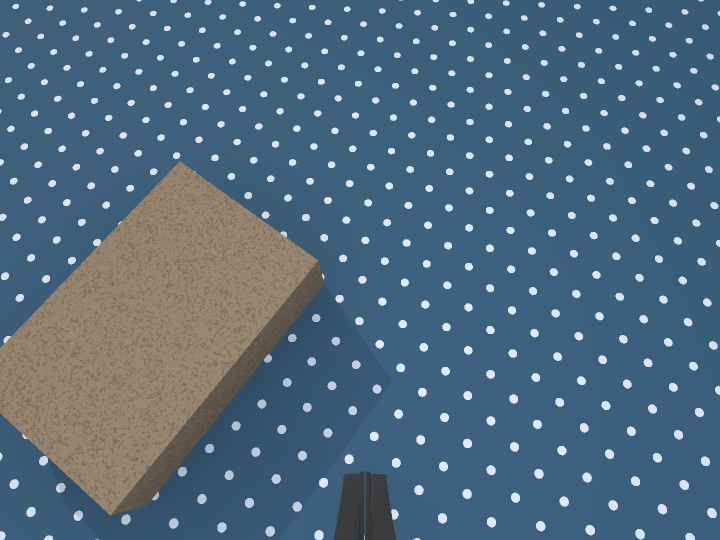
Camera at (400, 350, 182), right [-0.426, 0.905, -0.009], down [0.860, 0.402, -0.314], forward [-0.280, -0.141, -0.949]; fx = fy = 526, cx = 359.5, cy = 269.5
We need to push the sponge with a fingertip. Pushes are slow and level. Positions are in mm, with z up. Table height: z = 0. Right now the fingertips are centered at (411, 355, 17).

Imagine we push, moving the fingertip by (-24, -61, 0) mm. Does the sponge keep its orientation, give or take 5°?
No.

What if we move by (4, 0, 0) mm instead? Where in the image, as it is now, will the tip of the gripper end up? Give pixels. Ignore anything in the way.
(358, 499)

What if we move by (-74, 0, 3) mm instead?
(461, 263)

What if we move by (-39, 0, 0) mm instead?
(418, 362)

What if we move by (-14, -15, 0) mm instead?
(338, 417)
